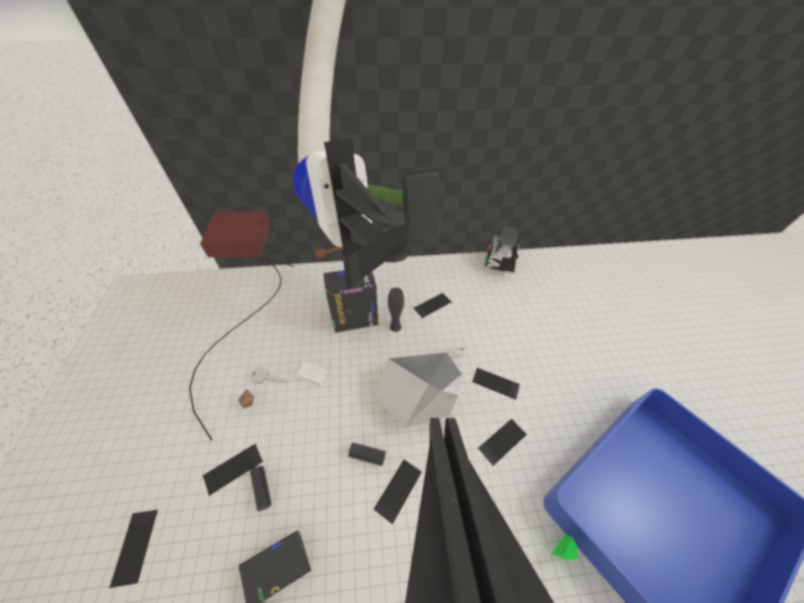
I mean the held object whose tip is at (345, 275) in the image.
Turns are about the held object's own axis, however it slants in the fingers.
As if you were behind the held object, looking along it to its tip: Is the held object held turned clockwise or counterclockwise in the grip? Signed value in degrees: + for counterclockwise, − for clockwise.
17.6
